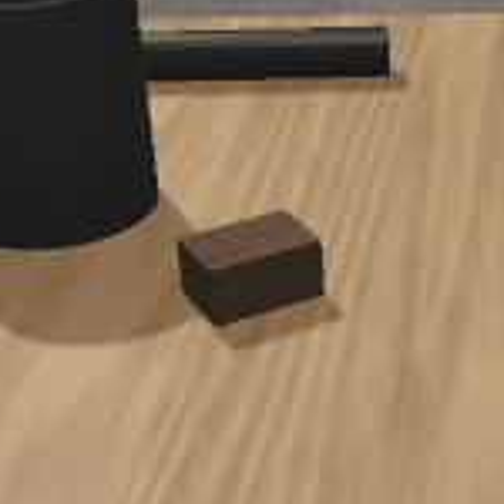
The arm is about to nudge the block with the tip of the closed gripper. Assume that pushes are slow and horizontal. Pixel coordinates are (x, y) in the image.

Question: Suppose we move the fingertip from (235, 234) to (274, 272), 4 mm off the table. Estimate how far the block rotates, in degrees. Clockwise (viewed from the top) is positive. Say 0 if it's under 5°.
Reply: 50
